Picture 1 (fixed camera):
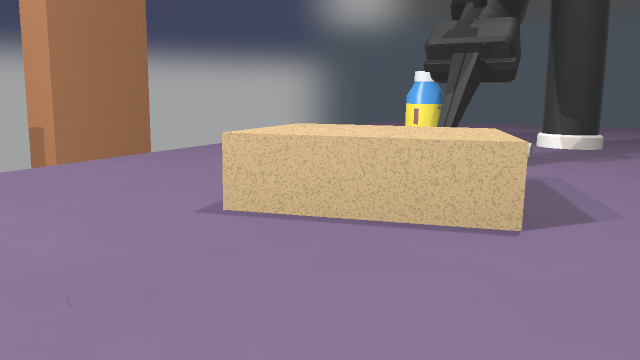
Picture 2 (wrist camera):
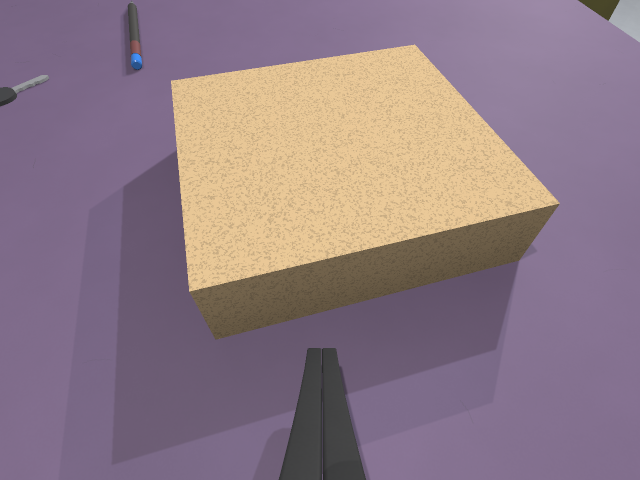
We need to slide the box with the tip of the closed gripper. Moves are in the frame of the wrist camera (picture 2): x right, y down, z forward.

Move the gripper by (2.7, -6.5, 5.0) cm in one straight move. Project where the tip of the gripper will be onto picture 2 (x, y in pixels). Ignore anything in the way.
(373, 199)

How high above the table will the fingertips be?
1.9 cm

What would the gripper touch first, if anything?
The box

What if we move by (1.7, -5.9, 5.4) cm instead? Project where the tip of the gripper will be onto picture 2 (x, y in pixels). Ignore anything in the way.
(353, 212)

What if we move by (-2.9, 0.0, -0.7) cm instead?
(242, 362)

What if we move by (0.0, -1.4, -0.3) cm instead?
(321, 322)
